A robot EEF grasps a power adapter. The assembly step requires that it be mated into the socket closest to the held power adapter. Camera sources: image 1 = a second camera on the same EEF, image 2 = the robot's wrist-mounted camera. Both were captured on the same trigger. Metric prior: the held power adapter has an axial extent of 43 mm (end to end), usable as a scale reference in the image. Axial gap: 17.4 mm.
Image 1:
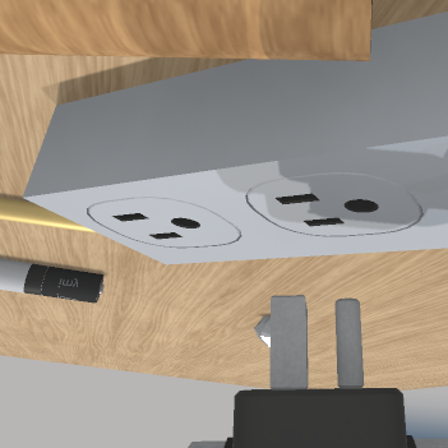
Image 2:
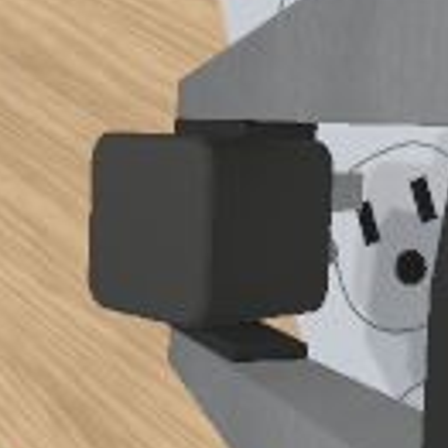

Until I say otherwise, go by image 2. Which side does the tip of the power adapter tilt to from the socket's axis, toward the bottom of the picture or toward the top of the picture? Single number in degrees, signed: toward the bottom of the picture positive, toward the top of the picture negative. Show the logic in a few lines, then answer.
Tip at (331, 218)
30 mm back along its center line: (205, 223)
If it were straight, that would be at (218, 206)
The difference has a component of 18.9 px toward the bottom of the picture
At about 6.42 px/mm, that's 18.9 / 6.42 = 2.9 mm
Its back end leans asin(2.9 / 30) = 6° that way, so its tip points toward the top of the picture
So: -6
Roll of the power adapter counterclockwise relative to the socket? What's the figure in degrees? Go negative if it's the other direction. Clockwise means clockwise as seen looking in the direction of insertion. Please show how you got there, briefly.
Across its tip, its midline runs from (329, 264) to (333, 171)
Matched to the socket, that would run from (344, 262) to (318, 175)
So it's rolled about 25° clockwise
So: -25
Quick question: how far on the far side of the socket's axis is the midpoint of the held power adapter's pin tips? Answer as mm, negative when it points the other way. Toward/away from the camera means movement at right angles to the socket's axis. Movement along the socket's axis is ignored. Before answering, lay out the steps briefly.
Image 2: tip at (331, 218), socket at (402, 237)
Image 1: tip at (316, 300), socket at (334, 208)
Let g be the gap along the axis, d the offset away from image 2's camera, and s the offset downward in image 2
s ≈ -2.1 mm
In image 2 it looks 12.6 mm out along the axis: 0.53 g + 0.85 d + 0.01 s = 12.6
In image 1 it looks 17.6 mm out along the axis: 0.93 g + 0.38 d = 17.6
Solving: g = 17.3 mm, d = 4.1 mm
So: +4.1
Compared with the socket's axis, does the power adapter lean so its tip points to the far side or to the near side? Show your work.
If it were straight, the power adapter would be seen about 36° from end-on
It's seen about 41° from end-on
Its back end leans 41 - 36 = 5° to the far side, so its tip points to the near side
So: near side
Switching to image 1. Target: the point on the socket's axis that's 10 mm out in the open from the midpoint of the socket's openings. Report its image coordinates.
(330, 257)
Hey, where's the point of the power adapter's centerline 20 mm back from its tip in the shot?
(319, 416)
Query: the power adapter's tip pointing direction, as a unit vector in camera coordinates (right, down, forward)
[-0.01, -0.91, 0.41]
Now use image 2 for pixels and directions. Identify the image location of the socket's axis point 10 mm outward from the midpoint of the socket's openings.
(372, 234)
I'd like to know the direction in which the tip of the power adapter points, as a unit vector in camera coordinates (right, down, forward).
[0.71, -0.02, 0.70]
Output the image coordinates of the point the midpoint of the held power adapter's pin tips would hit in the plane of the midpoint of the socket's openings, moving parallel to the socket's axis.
(385, 224)
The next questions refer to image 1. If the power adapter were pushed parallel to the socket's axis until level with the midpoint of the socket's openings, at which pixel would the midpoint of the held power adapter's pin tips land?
(323, 215)
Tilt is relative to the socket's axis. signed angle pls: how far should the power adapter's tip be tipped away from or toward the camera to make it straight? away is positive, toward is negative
+5°
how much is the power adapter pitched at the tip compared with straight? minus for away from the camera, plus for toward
+5°
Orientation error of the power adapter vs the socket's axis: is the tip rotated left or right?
left
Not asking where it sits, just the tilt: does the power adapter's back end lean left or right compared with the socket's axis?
right
